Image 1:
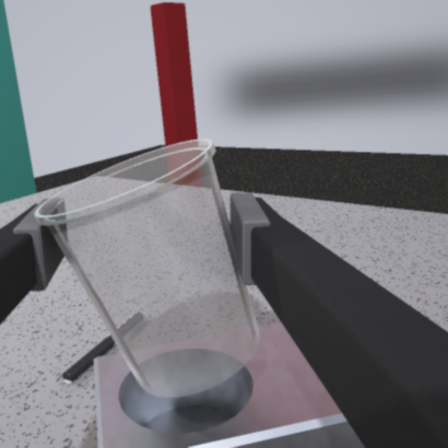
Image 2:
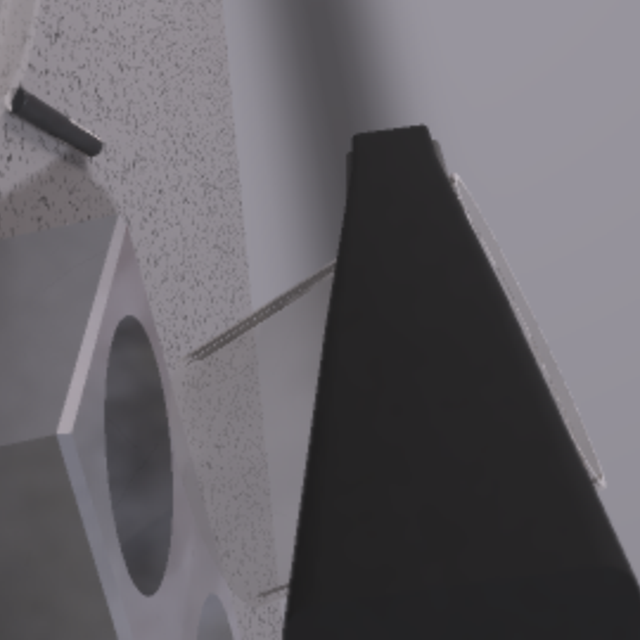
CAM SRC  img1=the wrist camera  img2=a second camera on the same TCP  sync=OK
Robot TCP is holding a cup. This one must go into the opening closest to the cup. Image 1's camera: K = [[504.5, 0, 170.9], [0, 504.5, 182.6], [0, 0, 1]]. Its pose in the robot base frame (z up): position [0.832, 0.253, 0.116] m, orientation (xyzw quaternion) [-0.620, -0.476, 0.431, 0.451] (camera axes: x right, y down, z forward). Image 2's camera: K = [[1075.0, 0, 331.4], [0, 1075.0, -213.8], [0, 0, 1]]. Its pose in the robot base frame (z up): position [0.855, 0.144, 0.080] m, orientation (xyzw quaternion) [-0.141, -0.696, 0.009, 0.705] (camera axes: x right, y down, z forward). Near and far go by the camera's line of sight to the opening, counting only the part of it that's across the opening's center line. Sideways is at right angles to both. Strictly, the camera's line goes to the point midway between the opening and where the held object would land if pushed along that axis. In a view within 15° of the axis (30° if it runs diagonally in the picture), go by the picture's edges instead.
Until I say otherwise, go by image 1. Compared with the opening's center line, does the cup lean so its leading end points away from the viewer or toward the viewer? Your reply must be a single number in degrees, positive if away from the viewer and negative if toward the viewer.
-1
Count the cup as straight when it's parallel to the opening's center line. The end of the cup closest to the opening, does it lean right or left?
It leans right.
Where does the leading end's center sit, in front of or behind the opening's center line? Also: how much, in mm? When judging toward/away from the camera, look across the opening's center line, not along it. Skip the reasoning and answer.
in front, 4.2 mm
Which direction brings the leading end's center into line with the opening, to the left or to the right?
left
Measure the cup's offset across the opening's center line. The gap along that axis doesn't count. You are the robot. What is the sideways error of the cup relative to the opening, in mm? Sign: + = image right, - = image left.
+4.3 mm
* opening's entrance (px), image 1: (185, 385)
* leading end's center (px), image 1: (197, 351)
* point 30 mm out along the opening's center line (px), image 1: (174, 288)
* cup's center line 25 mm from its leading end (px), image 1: (164, 271)
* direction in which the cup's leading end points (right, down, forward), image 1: [0.36, 0.91, 0.21]
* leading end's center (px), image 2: (224, 474)
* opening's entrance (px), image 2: (141, 447)
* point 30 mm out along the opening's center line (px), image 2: (325, 408)
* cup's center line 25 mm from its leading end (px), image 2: (367, 400)
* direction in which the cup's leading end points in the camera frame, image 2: [-0.89, 0.46, 0.01]
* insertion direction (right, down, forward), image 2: [-0.98, 0.21, 0.01]
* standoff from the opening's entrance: 12.9 mm
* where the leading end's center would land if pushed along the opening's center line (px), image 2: (142, 491)
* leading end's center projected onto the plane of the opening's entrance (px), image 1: (201, 393)
